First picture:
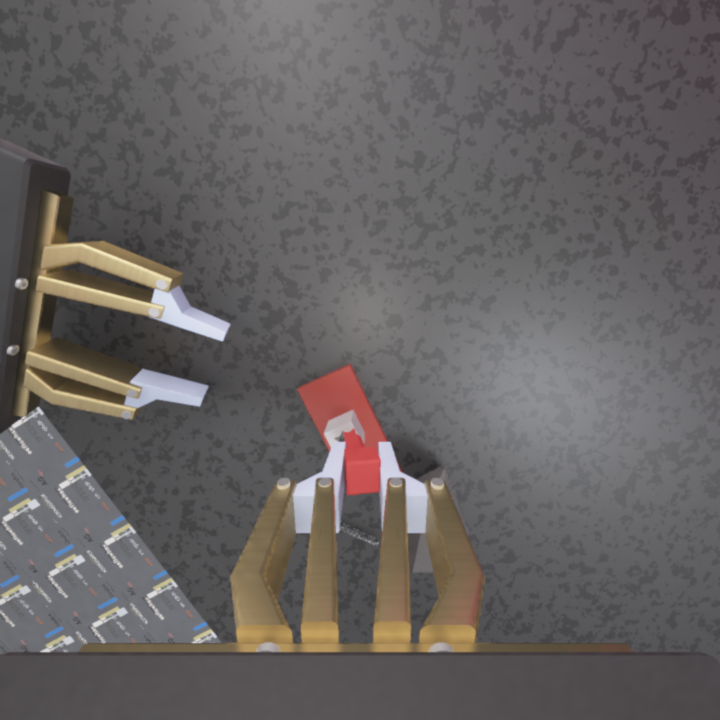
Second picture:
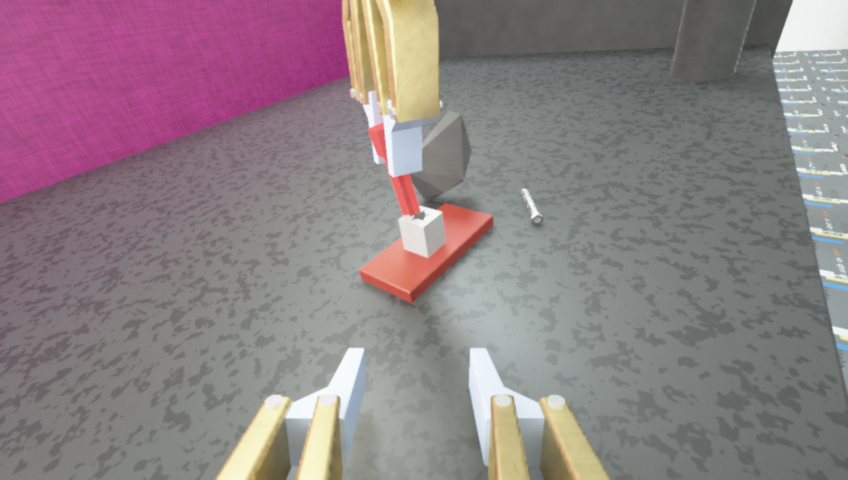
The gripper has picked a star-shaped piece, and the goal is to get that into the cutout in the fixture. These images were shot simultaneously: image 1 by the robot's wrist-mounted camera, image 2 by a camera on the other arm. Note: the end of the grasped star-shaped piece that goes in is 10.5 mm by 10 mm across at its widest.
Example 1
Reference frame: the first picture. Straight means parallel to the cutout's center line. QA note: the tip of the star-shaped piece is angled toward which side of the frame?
Left
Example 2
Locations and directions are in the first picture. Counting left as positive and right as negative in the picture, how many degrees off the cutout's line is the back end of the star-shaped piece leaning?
-8.7°
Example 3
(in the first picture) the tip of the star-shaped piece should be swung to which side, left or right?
right
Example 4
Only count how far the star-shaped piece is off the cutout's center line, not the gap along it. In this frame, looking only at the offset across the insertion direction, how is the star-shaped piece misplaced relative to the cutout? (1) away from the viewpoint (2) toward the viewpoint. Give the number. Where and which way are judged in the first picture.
2
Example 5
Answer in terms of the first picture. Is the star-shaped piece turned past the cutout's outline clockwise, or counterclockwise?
clockwise
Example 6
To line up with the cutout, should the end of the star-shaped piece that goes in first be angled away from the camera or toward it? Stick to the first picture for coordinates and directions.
toward
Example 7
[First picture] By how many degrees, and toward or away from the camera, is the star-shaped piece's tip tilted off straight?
5.8 degrees, away from the camera.
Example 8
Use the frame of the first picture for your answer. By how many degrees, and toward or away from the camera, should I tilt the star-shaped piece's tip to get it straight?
5.8 degrees, toward the camera.
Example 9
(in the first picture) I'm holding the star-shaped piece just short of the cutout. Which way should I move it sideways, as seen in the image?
Left.
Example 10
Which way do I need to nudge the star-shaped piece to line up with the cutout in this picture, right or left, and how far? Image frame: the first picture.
Left, 3.7 mm
